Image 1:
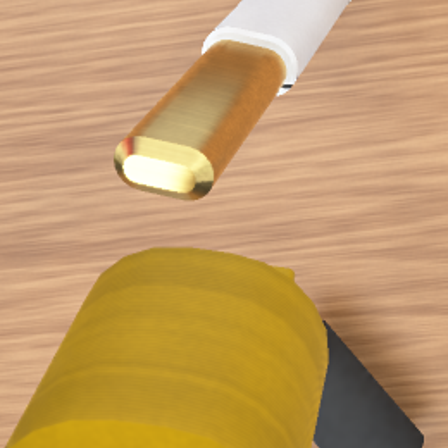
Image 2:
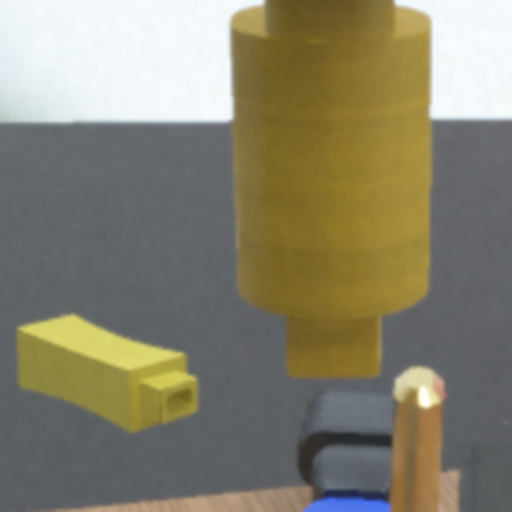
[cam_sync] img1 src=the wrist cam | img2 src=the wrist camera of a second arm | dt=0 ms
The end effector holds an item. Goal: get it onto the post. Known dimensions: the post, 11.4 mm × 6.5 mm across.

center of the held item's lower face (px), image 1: x=221, y=301
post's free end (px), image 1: x=159, y=174
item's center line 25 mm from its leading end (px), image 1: x=175, y=429
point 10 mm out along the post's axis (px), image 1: x=131, y=208
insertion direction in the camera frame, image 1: [0.09, -0.51, 0.86]
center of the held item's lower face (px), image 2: x=334, y=352
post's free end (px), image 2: x=420, y=377
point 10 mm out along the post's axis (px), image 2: x=423, y=303
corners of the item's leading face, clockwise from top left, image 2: x=292, y=327, x=379, y=327, x=380, y=378, x=286, y=378
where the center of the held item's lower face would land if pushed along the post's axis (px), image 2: x=333, y=400
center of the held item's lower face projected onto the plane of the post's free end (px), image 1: x=234, y=277

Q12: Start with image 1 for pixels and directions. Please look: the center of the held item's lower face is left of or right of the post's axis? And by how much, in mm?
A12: right, 7.3 mm

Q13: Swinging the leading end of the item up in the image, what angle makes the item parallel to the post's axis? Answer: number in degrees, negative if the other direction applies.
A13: -3

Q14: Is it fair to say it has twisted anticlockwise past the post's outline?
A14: Yes

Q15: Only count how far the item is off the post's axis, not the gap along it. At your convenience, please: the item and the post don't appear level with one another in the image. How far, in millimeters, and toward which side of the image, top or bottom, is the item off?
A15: Toward the bottom, 12.2 mm

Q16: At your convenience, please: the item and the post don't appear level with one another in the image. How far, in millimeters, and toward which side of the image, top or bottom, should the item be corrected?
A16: Toward the top, 12.2 mm

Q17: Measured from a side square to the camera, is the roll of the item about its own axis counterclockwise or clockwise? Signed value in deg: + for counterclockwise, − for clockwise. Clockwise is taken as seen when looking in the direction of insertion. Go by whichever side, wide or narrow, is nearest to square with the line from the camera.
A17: 14

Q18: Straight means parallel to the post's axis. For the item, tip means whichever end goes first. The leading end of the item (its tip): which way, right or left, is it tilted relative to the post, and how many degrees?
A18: Left, 4°

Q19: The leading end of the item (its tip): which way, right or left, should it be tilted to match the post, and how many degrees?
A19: Right, 4°
